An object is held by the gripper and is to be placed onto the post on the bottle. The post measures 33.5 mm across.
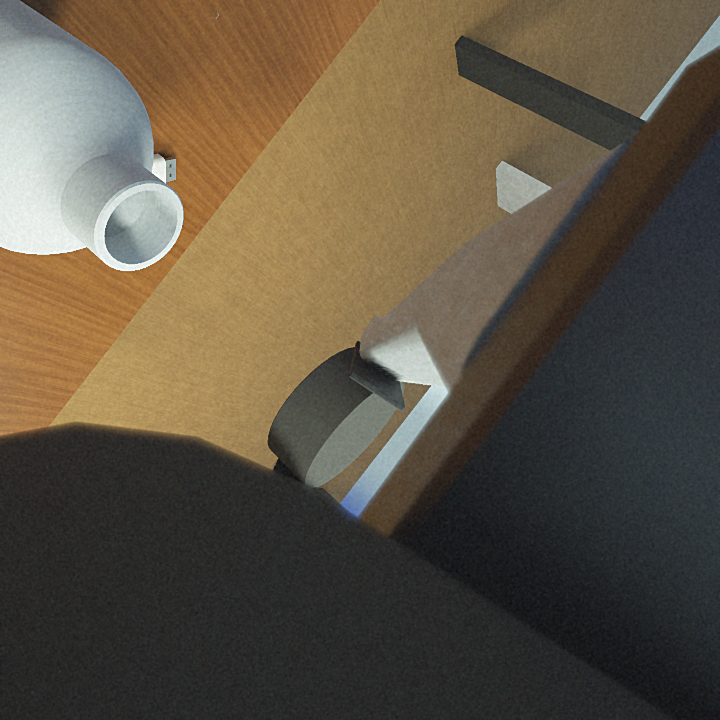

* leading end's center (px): [319, 400]
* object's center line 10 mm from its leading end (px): [344, 424]
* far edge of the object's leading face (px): [335, 412]
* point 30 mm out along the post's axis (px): [200, 275]
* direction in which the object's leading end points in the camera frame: [-0.72, -0.61, 0.33]
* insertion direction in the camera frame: [-0.74, -0.58, 0.34]
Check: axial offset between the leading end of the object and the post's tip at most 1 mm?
no
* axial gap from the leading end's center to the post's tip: 88 mm
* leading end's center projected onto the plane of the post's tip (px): [127, 238]
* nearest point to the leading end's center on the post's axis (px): [334, 385]
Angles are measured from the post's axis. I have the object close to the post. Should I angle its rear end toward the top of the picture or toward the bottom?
Top
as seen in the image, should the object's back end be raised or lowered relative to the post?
it should be raised.
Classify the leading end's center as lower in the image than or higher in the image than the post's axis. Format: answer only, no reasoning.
lower
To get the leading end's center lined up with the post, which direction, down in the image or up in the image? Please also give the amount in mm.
6 mm up
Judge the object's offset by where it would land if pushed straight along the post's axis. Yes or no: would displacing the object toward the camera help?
No
